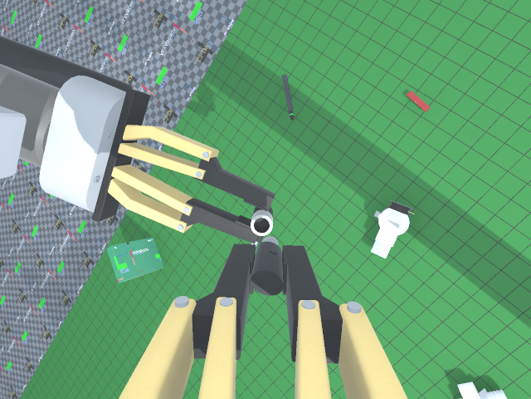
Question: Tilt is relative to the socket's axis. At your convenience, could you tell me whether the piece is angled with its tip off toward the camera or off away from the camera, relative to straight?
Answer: Away
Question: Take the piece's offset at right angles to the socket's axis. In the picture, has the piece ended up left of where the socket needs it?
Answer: No
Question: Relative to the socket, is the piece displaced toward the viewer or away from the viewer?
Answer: Away from the viewer
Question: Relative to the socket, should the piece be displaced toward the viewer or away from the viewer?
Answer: Toward the viewer
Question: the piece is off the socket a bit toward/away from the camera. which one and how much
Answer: away, 1.2 mm
